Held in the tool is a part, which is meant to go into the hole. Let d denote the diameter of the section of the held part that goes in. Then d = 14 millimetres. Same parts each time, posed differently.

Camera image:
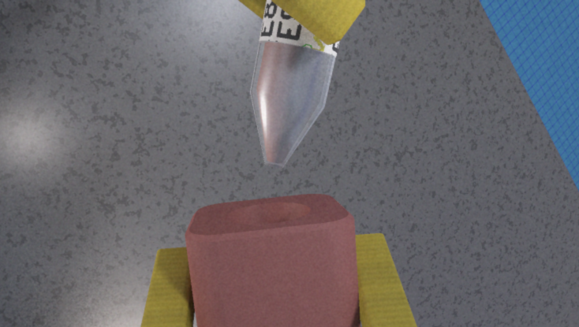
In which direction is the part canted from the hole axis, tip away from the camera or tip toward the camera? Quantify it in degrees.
Away, 2°
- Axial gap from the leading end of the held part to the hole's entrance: 8.6 mm

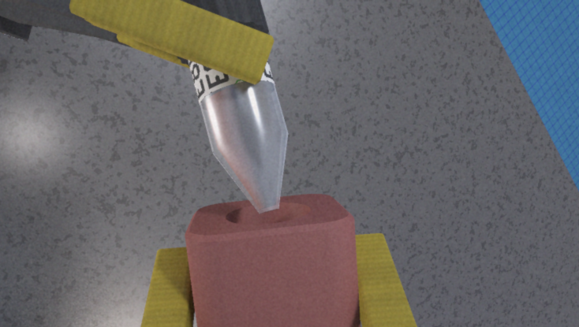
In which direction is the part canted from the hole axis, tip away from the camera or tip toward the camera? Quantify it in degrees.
Toward, 16°
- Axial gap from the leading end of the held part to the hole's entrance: 1.5 mm

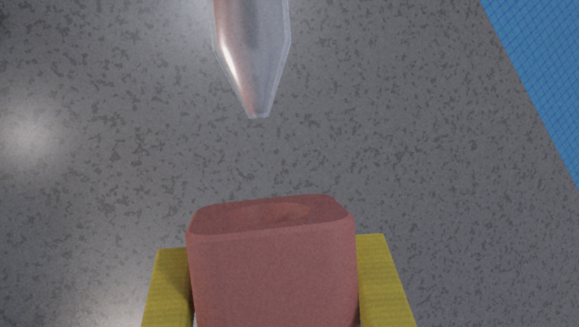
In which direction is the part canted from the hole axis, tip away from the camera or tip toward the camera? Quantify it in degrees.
0°
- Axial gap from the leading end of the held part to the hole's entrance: 17.8 mm

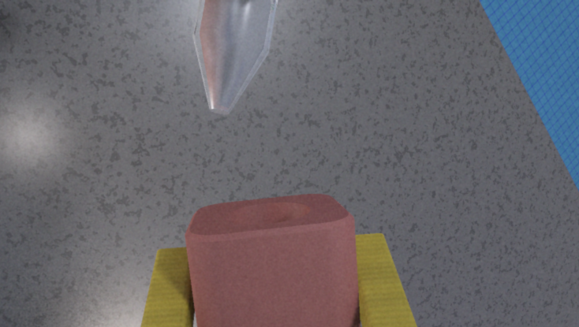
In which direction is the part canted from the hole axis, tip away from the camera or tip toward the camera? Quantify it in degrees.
Toward, 14°
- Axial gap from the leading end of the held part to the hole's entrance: 19.6 mm

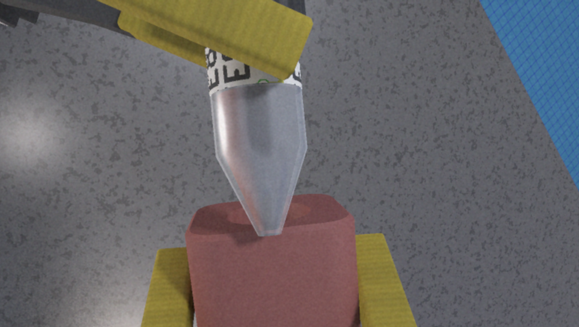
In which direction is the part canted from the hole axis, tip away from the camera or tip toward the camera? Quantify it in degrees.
Toward, 10°
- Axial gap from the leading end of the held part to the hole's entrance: 0.5 mm

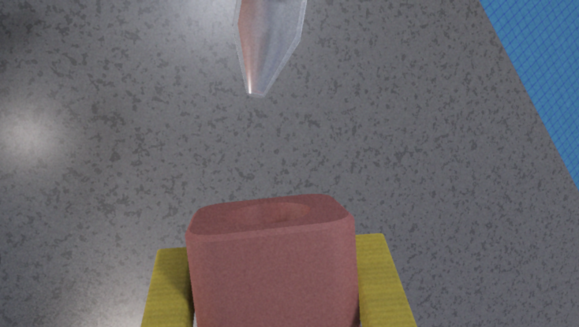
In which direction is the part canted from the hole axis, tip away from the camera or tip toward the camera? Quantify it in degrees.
Toward, 10°
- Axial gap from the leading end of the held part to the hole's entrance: 22.1 mm

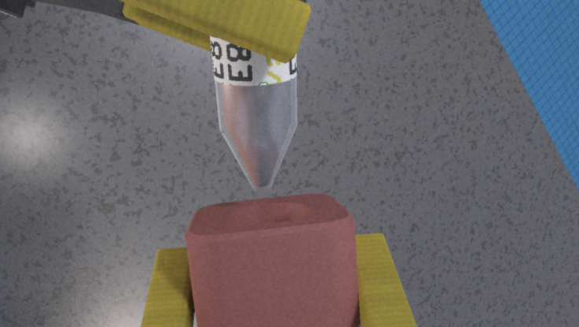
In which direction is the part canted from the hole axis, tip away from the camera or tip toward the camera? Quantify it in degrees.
Away, 17°
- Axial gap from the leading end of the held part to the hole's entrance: 4.5 mm

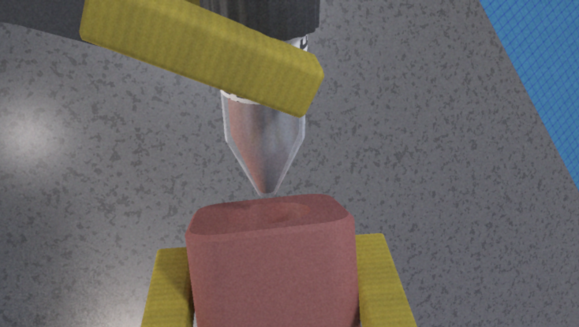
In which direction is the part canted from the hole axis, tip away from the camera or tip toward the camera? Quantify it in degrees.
Away, 25°
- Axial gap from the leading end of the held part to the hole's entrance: 3.6 mm
